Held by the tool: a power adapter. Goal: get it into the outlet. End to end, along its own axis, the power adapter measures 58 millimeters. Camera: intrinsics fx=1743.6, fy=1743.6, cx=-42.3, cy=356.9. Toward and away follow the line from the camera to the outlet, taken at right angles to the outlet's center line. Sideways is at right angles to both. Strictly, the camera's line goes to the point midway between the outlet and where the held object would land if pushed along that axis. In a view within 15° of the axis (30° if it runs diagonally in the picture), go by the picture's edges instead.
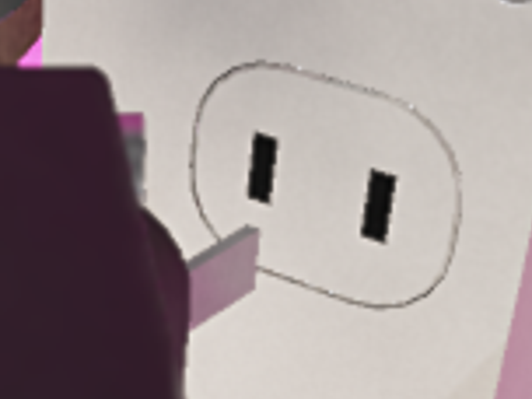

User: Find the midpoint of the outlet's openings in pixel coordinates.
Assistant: (319, 187)
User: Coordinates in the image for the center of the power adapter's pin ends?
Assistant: (195, 235)
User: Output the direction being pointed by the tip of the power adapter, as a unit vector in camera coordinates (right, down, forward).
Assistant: [0.66, -0.38, 0.65]
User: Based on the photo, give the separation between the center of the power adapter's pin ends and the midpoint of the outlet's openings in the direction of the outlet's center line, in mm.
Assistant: 15.6
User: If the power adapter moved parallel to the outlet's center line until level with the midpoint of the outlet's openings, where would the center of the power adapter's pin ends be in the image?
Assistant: (275, 173)
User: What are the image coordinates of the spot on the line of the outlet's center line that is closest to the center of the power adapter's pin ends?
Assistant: (241, 251)
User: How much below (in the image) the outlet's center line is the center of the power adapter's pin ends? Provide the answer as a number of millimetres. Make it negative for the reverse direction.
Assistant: -3.8
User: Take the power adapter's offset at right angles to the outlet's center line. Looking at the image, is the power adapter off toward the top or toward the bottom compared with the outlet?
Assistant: It's off toward the top of the image.
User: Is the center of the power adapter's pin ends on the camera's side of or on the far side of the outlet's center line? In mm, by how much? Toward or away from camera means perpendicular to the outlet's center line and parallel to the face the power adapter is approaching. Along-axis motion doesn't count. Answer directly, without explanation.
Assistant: 3.0 mm to the far side
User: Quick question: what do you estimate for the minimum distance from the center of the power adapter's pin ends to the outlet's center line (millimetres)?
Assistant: 4.9
